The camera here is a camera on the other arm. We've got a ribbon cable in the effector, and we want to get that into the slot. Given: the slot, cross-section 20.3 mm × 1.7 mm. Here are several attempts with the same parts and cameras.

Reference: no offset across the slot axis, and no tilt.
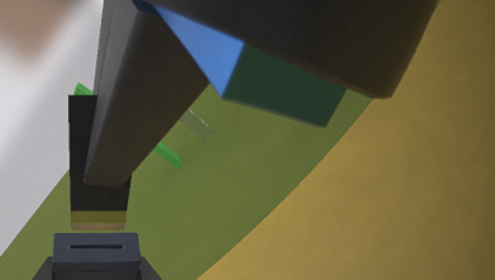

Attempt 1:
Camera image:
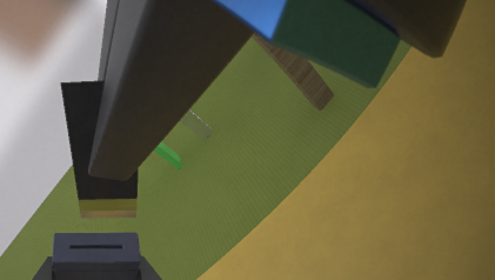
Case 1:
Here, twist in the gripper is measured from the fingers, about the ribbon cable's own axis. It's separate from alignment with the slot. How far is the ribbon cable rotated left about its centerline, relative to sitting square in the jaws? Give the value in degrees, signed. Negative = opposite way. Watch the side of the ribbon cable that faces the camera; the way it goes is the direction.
+4
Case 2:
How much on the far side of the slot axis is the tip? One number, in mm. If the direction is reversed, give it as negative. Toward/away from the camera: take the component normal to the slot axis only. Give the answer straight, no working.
+0.4

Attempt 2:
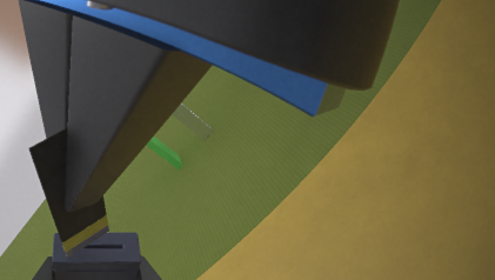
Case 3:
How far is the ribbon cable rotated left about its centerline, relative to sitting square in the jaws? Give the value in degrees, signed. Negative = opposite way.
0
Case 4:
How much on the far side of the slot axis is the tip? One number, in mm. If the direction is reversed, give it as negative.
-0.2

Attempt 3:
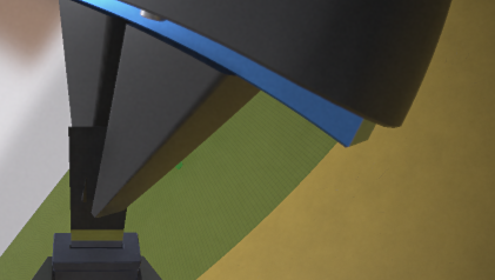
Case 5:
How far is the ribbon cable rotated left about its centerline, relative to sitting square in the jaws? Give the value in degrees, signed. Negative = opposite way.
+28
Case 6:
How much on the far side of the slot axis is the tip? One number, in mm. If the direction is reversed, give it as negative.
0.0

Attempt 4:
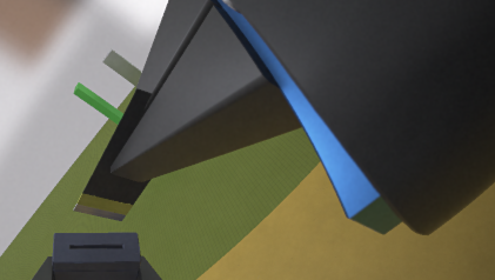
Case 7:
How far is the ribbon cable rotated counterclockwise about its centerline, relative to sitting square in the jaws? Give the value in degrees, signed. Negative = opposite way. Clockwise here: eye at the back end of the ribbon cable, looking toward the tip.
-1
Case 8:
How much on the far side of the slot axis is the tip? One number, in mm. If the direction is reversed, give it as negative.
+6.0

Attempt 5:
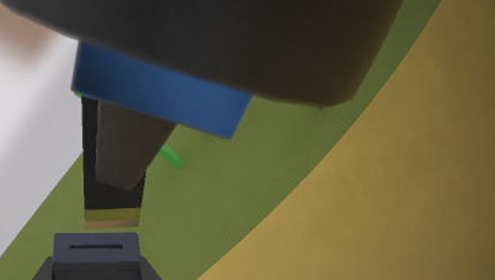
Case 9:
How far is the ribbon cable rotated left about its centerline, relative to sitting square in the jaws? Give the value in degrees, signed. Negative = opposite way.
-17
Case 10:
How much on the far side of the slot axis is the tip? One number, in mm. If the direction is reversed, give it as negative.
-0.1

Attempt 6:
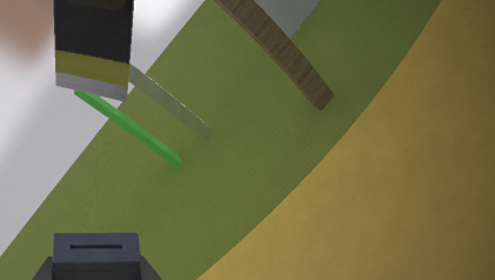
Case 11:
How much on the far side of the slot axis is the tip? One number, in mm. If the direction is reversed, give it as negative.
-3.4

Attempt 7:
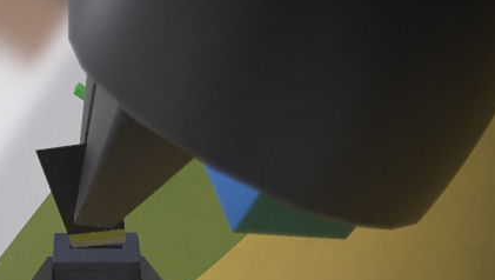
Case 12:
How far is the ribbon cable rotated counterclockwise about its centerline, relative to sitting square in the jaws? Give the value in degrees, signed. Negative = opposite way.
-1
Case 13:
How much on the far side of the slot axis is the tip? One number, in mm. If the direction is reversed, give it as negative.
-3.7
